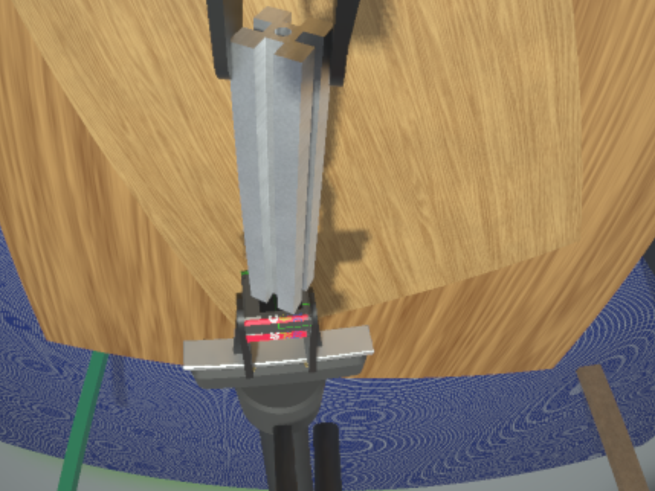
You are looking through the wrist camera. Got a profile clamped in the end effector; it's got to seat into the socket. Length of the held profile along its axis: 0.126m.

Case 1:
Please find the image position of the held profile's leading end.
(282,287)

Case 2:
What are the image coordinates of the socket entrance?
(279,292)

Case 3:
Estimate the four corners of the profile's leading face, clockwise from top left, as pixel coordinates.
(272,261), (313,278), (293,314), (251,296)

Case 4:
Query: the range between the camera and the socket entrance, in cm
24.4 cm

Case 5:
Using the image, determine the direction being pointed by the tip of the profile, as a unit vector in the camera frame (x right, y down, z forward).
[-0.06, 0.75, 0.66]

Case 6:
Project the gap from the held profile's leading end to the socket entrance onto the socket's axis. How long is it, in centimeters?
2.31 cm

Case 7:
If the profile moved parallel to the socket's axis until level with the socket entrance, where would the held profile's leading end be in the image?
(283,310)

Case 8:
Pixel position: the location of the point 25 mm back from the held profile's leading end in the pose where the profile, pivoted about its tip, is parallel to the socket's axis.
(282,256)

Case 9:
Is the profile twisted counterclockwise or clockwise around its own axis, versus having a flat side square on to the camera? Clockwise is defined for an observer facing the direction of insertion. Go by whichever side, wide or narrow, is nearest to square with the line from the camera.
Clockwise

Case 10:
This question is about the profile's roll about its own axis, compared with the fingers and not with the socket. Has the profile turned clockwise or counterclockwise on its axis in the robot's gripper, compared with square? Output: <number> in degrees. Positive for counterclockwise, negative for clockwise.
-22

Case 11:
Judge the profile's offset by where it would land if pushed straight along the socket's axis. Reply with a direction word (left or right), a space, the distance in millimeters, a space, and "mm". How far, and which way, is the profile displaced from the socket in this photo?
right 1.6 mm

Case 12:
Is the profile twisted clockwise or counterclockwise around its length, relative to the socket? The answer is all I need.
Clockwise

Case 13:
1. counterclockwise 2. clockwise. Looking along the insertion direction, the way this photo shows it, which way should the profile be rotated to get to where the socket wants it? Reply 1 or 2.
1

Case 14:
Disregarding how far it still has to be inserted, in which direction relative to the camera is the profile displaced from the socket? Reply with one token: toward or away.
toward

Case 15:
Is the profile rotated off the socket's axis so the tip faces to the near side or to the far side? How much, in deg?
0°

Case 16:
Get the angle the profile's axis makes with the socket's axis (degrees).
0
